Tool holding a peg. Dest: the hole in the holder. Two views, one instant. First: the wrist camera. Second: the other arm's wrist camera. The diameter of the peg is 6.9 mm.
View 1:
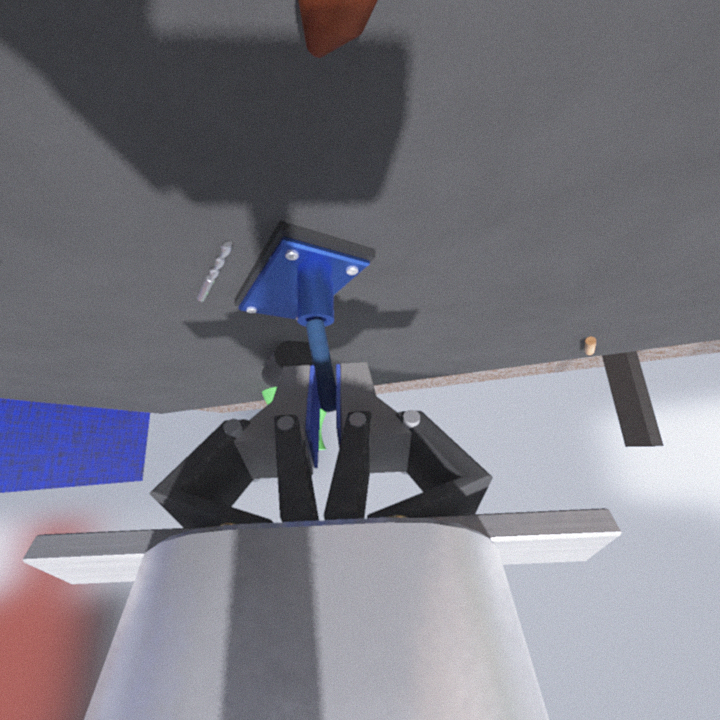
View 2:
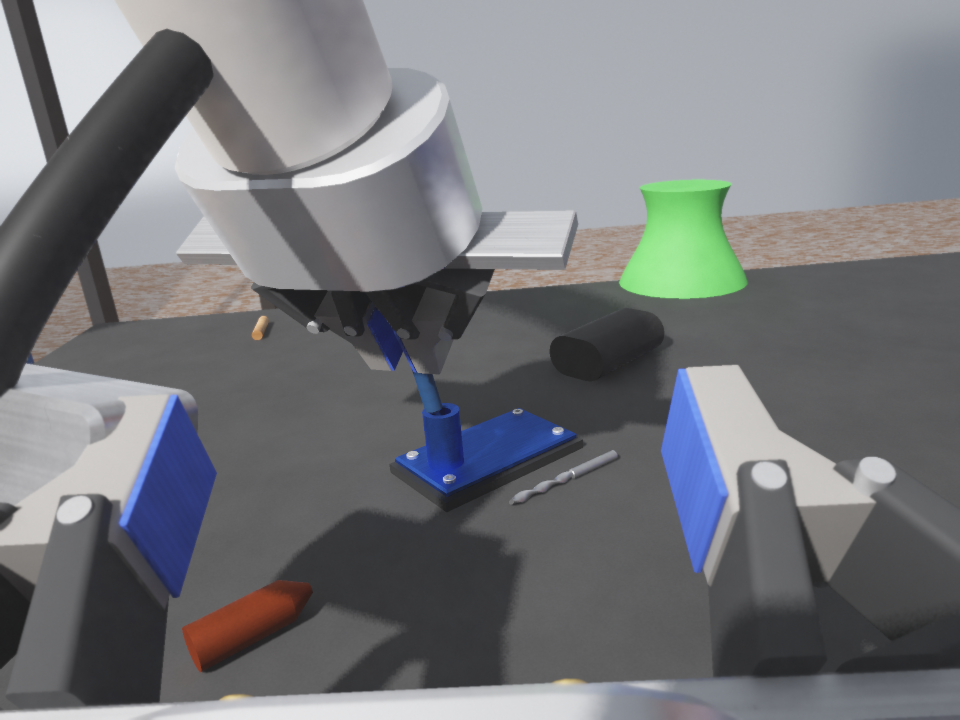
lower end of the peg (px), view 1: x=314, y=321
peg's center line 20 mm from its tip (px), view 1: x=323, y=369
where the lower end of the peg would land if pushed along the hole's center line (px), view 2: x=435, y=416
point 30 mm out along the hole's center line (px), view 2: x=433, y=338
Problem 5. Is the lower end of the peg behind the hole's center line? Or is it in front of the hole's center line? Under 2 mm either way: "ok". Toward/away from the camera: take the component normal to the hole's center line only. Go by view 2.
in front
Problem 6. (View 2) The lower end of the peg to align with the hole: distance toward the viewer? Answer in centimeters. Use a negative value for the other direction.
-0.46
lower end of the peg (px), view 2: x=434, y=410
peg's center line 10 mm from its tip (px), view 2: x=427, y=387
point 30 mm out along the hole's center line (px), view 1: x=317, y=395
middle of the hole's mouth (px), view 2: x=440, y=410
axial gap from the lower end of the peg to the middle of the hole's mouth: 0.22 cm
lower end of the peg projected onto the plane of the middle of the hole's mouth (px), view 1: x=314, y=315
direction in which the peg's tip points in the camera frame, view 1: [-0.20, -0.91, 0.36]
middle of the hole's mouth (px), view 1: x=315, y=320
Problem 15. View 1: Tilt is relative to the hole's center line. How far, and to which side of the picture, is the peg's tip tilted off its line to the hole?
9° to the left
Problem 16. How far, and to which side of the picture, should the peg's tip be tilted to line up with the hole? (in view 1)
9° to the right
